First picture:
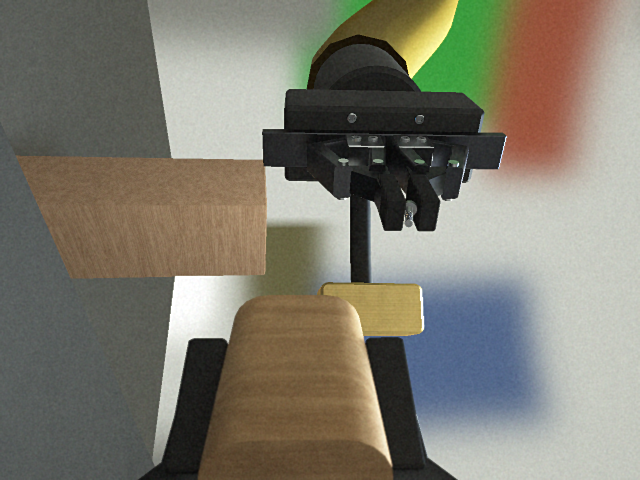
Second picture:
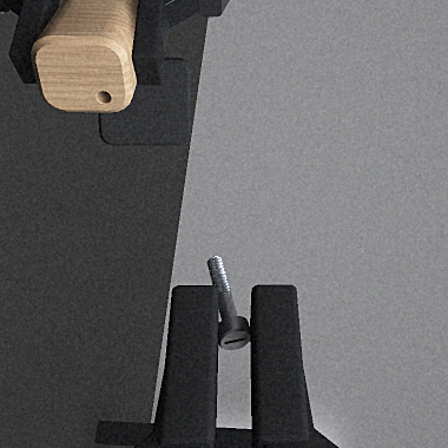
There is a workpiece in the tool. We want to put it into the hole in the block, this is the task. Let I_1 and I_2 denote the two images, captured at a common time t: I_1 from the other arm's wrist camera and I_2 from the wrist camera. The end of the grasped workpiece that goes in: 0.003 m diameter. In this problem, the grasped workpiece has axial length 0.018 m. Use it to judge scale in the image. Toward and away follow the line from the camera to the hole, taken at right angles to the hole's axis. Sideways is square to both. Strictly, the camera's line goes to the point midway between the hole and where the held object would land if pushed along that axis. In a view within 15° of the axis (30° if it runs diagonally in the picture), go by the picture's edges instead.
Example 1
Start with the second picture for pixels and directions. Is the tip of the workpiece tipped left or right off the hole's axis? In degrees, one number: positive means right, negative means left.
-13

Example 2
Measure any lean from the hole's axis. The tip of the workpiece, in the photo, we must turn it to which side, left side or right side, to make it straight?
right

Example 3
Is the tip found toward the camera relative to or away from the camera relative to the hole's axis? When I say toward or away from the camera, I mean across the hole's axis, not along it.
Toward

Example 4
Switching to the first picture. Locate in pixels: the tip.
(408, 223)

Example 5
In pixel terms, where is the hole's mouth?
(321, 315)

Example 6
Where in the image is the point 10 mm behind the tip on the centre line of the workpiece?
(409, 214)

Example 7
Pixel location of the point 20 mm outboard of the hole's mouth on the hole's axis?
(318, 274)

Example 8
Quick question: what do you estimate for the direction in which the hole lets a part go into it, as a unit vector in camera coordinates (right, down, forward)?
[0.04, 0.39, -0.92]

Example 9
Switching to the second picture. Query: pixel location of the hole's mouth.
(103, 97)

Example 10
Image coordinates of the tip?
(214, 261)

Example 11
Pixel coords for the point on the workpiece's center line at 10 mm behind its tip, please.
(225, 302)

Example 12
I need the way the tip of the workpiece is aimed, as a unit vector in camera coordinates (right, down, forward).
[-0.27, -0.60, 0.75]

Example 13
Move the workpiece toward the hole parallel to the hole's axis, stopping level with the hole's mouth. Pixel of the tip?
(222, 85)

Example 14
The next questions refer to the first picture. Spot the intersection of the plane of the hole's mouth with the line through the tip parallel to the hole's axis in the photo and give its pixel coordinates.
(474, 333)

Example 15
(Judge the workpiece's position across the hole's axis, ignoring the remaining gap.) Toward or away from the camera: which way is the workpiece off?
Away from the camera

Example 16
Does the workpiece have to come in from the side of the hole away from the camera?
Yes

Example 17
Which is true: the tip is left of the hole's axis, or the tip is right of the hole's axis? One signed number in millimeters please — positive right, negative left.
30.3

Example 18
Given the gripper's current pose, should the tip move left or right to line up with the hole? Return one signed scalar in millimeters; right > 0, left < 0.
-30.3

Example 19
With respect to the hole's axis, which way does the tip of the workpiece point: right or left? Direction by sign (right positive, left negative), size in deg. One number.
-13

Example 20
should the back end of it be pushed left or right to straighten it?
left
